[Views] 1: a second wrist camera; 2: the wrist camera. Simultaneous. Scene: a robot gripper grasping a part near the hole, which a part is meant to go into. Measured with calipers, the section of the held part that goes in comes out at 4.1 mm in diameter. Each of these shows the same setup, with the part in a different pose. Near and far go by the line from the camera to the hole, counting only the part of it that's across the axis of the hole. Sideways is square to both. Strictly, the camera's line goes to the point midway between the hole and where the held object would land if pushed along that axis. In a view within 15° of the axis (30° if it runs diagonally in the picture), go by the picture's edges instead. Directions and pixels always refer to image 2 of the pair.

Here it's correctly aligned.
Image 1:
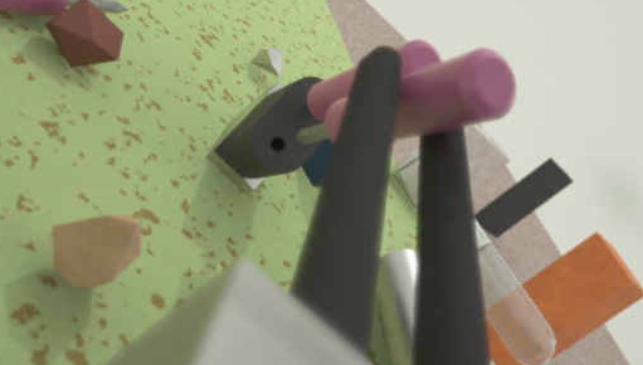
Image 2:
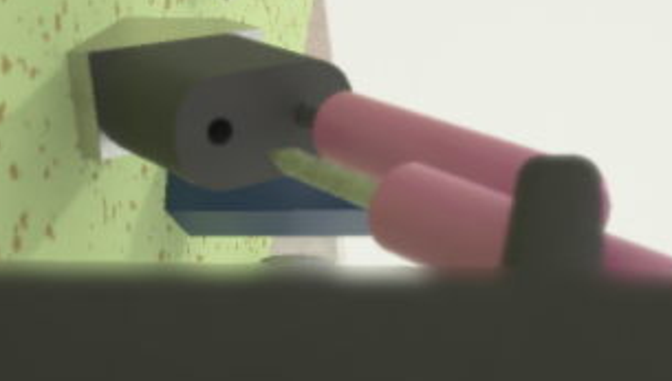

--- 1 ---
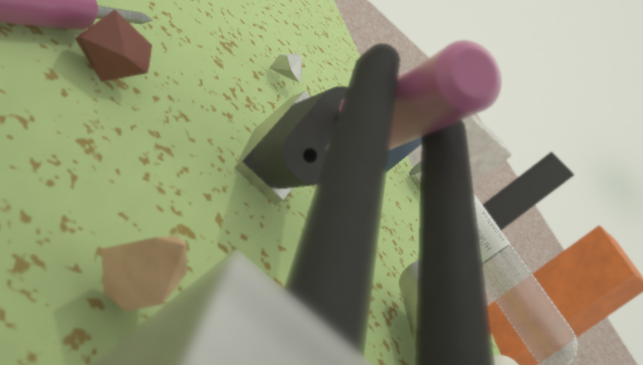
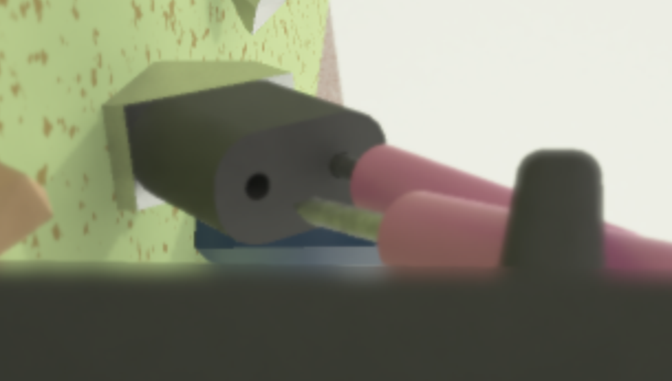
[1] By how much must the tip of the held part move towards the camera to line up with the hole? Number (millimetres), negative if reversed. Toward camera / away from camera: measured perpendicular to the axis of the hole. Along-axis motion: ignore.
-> 1.1
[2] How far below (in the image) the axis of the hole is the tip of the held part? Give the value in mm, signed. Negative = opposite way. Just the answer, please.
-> 0.3
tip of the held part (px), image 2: (294,205)
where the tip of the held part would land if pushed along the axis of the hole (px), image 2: (262,190)

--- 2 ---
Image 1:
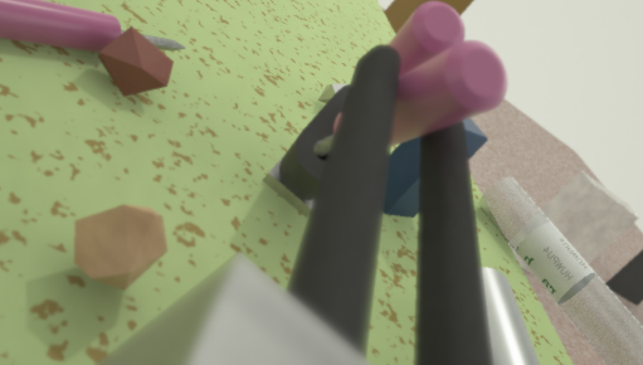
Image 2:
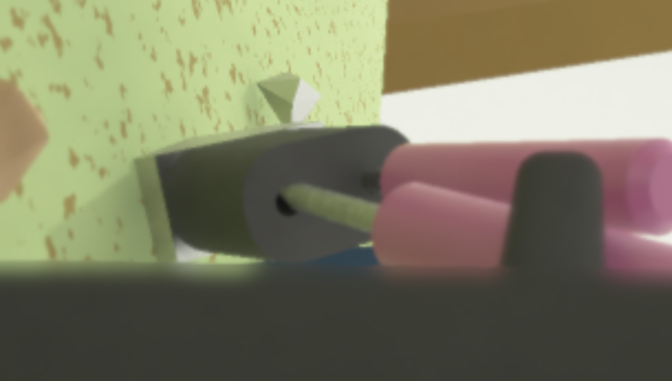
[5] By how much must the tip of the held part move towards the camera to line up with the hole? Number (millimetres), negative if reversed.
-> -3.1
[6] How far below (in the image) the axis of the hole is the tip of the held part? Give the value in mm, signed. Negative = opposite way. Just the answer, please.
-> -1.7
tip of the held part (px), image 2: (279,190)
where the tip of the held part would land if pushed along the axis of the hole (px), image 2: (271,190)

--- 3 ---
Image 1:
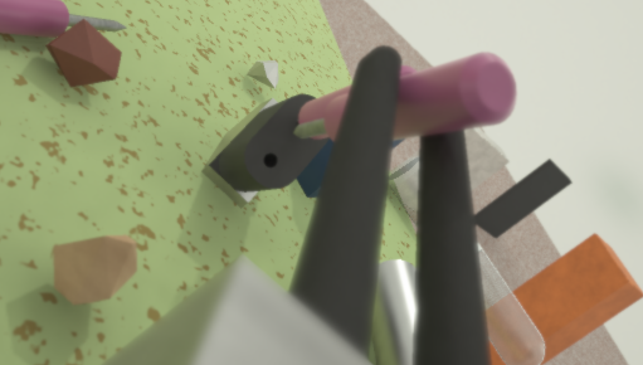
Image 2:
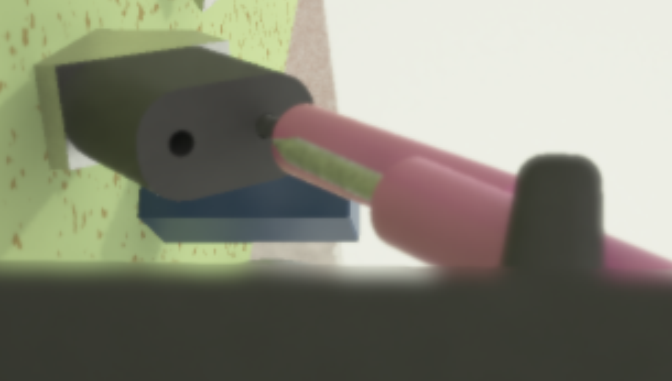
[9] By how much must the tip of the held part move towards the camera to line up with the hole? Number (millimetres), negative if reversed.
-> 0.5
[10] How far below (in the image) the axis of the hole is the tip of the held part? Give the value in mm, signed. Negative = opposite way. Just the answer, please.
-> -6.0
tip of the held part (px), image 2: (273,141)
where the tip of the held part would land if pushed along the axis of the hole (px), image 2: (198,111)

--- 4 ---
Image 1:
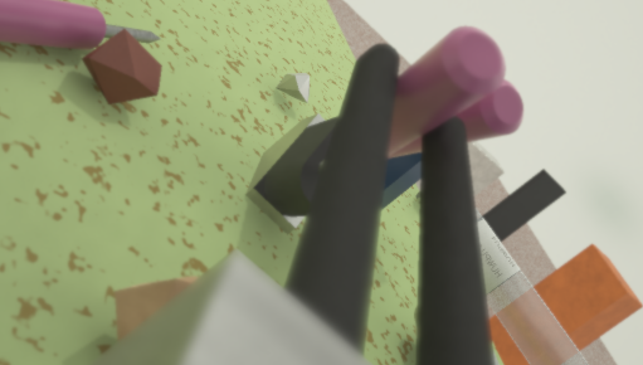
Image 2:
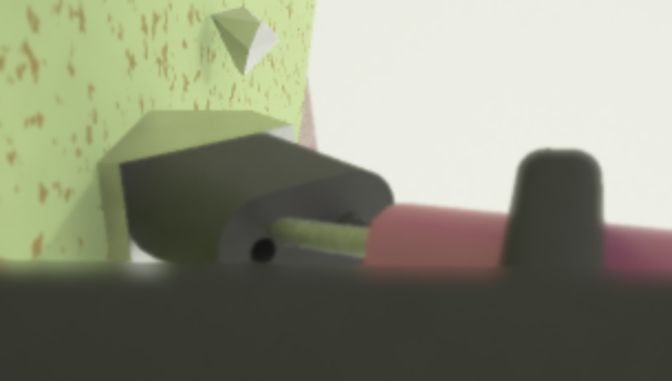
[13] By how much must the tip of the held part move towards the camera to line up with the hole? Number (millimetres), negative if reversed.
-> -2.2
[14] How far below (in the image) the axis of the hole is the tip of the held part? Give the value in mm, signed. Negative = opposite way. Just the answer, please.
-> -3.2
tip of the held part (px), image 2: (262,227)
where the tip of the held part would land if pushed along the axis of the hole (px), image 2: (262,227)
